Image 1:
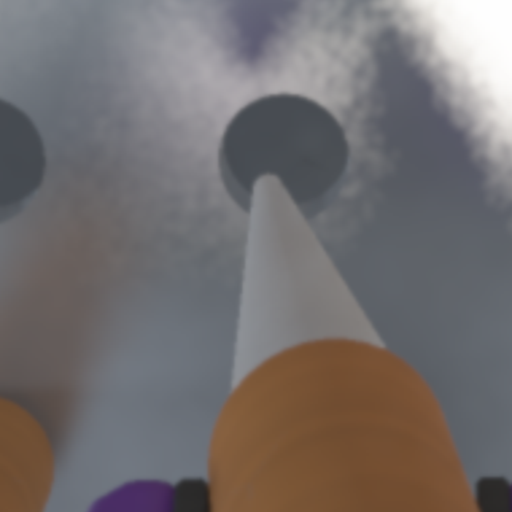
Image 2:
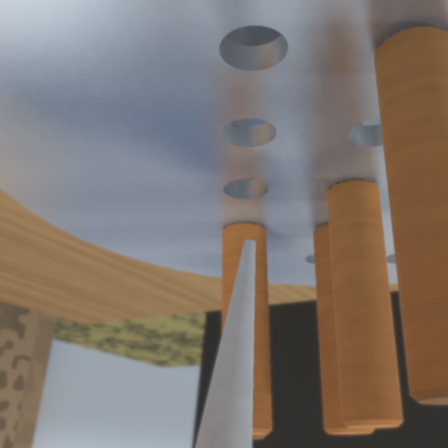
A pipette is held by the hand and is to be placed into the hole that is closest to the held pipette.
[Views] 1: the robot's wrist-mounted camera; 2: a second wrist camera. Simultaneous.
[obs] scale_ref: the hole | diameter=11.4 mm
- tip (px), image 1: [267, 188]
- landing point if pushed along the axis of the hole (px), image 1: [284, 108]
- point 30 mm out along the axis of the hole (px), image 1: [260, 282]
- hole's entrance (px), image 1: [283, 158]
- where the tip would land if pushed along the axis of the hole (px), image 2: [248, 144]
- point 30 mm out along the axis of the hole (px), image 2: [251, 271]
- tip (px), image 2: [250, 241]
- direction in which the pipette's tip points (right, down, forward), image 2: [0.13, -0.93, 0.35]
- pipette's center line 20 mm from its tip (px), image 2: [237, 339]
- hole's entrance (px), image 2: [249, 133]
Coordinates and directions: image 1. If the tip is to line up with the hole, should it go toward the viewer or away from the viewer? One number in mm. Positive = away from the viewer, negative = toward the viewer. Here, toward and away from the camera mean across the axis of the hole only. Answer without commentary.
4.3
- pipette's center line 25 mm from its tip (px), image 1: [296, 312]
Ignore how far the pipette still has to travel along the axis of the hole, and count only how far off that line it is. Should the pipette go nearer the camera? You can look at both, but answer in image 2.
Yes
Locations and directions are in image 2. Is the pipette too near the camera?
No
